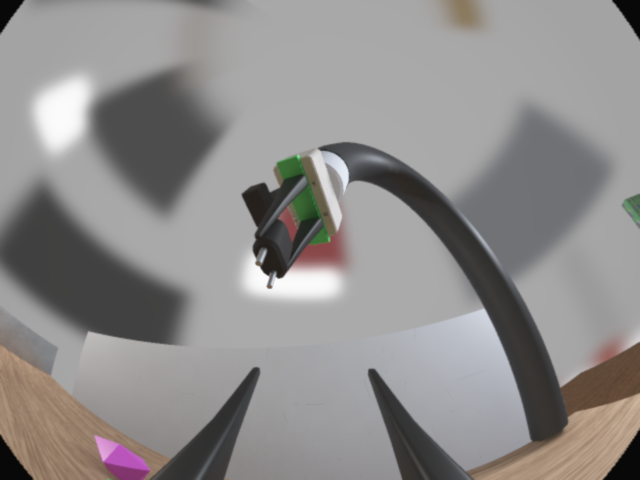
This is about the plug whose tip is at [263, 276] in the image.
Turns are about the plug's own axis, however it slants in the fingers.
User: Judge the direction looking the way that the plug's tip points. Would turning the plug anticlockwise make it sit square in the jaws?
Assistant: No
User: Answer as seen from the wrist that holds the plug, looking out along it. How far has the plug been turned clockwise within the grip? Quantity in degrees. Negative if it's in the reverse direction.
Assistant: -5
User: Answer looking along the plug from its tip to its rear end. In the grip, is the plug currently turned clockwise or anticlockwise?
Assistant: Clockwise
